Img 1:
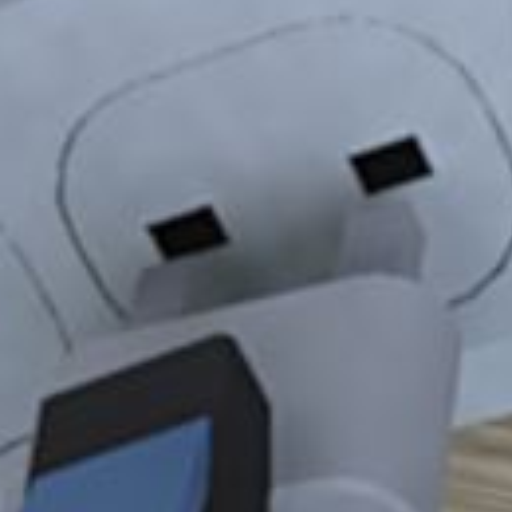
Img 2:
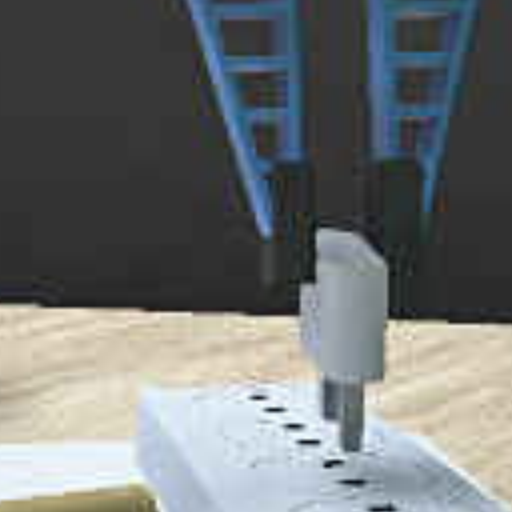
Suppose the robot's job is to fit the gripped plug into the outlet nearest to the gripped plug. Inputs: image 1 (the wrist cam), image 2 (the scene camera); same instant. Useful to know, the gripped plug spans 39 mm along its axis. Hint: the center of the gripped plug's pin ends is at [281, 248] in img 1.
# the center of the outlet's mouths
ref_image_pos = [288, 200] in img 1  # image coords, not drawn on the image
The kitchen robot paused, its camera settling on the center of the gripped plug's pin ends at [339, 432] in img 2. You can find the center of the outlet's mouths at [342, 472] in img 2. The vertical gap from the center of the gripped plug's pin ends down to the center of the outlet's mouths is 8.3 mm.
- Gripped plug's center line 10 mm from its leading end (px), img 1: [263, 321]
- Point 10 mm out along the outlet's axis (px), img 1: [282, 264]
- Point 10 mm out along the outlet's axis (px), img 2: [341, 424]
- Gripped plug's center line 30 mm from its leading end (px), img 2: [342, 290]
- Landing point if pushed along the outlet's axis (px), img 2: [340, 472]
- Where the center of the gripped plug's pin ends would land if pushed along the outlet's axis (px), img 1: [287, 196]
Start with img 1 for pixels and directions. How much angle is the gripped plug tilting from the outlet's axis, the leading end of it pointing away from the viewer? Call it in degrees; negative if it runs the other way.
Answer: -4
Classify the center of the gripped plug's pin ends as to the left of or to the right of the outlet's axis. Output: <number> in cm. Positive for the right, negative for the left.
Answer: 0.0
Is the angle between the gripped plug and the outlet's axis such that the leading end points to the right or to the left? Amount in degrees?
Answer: Right, 6°
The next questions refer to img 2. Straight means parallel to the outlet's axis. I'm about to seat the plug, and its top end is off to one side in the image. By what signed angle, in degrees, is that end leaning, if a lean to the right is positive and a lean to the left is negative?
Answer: 2°
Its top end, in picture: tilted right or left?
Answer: right
